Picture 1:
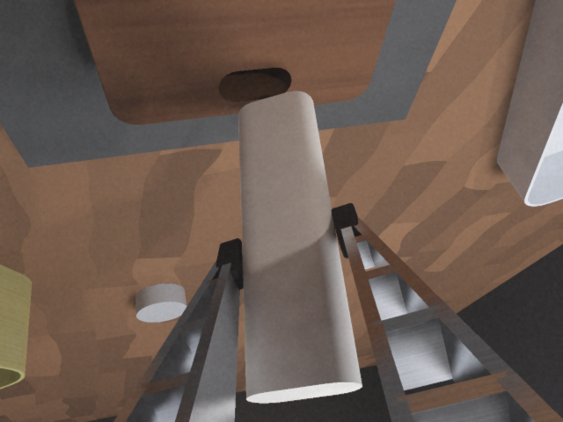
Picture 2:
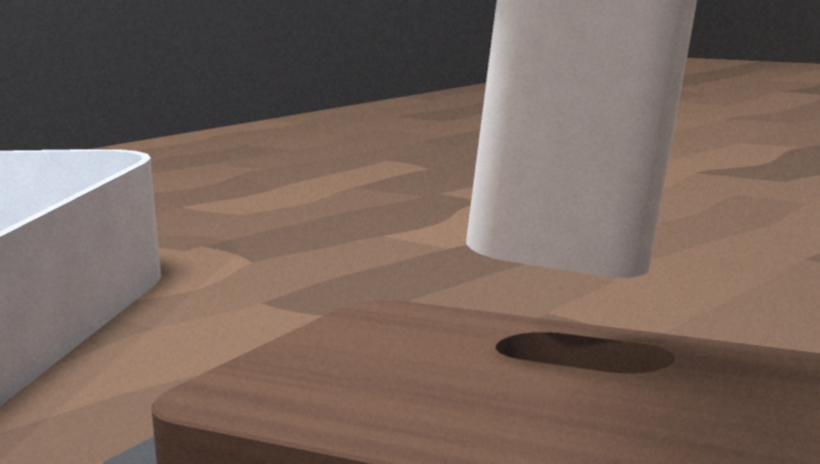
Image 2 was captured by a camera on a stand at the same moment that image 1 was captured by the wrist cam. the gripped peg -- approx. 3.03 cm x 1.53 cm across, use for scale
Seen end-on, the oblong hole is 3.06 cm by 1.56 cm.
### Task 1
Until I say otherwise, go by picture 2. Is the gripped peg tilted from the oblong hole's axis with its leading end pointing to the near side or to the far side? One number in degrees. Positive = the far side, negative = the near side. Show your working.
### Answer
If it were straight, the gripped peg would be seen about 76° from end-on
It's seen about 72° from end-on
Its rear end leans 76 - 72 = 4° to the near side, so its leading end points to the far side
Answer: 4
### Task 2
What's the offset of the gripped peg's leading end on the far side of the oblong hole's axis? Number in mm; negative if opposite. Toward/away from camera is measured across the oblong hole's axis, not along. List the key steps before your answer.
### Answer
Picture 2: leading end at x=557, y=254, oblong hole at x=583, y=351
Picture 1: leading end at x=275, y=111, oblong hole at x=255, y=85
Let g be the gap along the axis, d the offset away from picture 2's camera, and s the offset to the right in picture 2
s ≈ -4.0 mm
In picture 2 it looks 16.0 mm out along the axis: 0.95 g + 0.32 d = 16.0
In picture 1 it looks 11.8 mm out along the axis: 0.66 g + 0.75 d + 0.11 s = 11.8
Solving: g = 16.1 mm, d = 2.1 mm
Answer: 2.1
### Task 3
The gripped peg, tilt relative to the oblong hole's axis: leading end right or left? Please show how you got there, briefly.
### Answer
Leading end at x=557, y=254
30 mm back along its center line: x=584, y=74
If it were straight, that would be at x=554, y=71
The difference has a component of 30.2 px right
At about 6.37 px/mm, that's 30.2 / 6.37 = 4.7 mm
Its rear end leans asin(4.7 / 30) = 9° that way, so its leading end points left
Answer: left
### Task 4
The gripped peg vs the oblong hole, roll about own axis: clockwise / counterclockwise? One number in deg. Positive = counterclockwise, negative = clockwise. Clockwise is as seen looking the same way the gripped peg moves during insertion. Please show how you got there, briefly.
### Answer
Across its leading end, its midline runs from x=467, y=240 to x=648, y=268
Matched to the oblong hole, that would run from x=477, y=231 to x=642, y=277
So it's rolled about 21° counterclockwise
Answer: 21
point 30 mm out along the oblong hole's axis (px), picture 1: x=272, y=137
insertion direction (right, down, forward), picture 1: [-0.25, -0.81, 0.53]
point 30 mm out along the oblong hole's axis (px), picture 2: x=580, y=173
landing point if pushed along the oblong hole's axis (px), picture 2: x=558, y=347
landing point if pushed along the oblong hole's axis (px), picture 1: x=266, y=84
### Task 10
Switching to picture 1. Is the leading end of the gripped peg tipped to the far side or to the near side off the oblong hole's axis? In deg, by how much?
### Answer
far side, 3°
